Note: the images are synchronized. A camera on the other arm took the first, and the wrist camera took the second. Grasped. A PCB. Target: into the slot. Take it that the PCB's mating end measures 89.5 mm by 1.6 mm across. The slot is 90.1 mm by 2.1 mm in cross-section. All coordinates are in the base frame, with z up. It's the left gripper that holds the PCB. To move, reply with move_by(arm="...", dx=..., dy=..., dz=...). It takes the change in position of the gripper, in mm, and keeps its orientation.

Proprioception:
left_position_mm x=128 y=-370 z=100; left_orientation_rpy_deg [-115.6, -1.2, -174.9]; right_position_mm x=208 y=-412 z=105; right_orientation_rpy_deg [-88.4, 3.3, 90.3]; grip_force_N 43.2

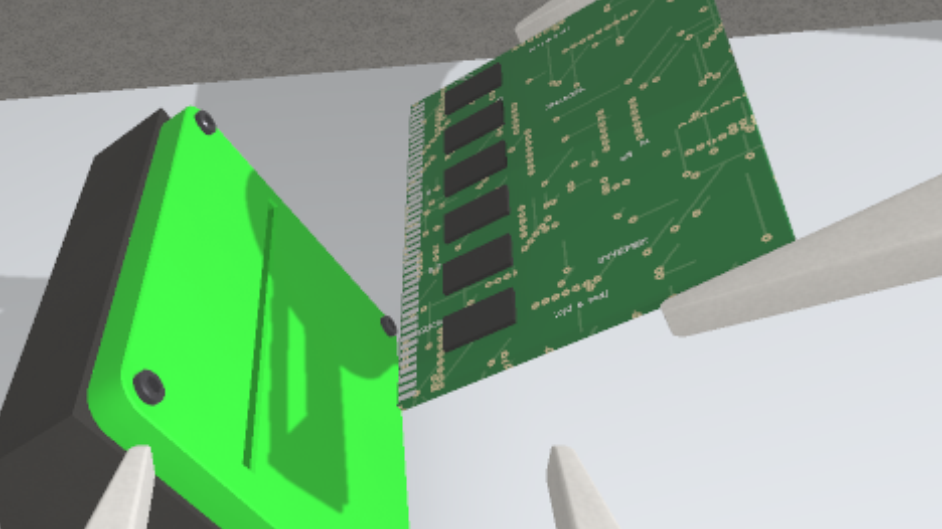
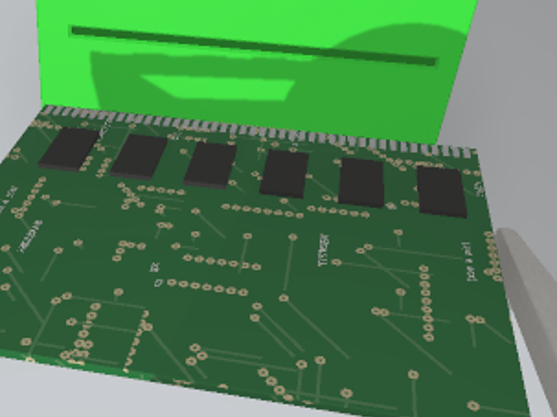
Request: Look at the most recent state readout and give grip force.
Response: 43.2 N
